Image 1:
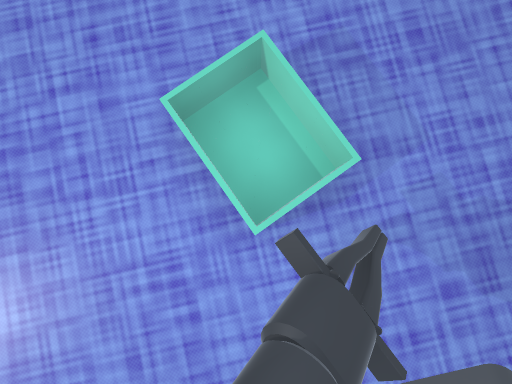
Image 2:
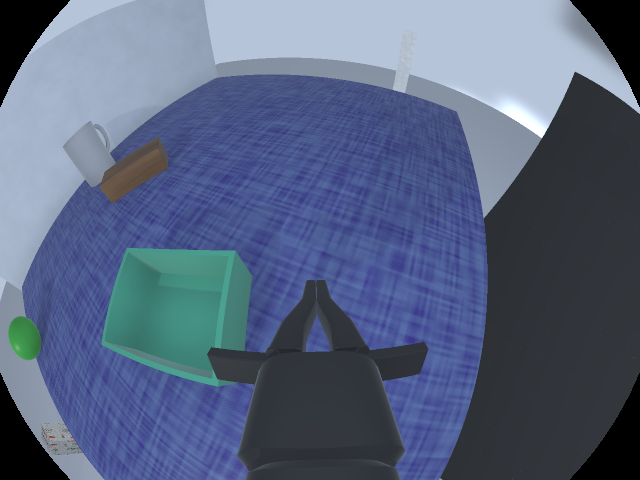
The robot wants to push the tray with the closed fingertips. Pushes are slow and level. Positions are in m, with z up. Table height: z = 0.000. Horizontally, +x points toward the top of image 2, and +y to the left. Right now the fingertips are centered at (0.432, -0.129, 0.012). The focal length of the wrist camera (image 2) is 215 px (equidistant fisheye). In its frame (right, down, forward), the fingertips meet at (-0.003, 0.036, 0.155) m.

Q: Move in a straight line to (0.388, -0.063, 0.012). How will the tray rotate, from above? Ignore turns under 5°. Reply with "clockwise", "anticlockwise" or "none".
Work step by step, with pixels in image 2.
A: The push goes from (316, 288) to (223, 341).
In image 2, it goes mostly left.
The center of mass is at (176, 314).
The push's line passes below the center of mass.
Pushing left, below the center of mass, turns it clockwise.
Answer: clockwise

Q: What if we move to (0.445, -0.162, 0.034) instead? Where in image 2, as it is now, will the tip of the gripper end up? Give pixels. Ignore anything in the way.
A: (365, 258)

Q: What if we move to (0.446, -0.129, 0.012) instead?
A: (316, 270)

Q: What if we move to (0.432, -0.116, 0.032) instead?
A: (295, 278)

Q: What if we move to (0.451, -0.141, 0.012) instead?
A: (331, 264)
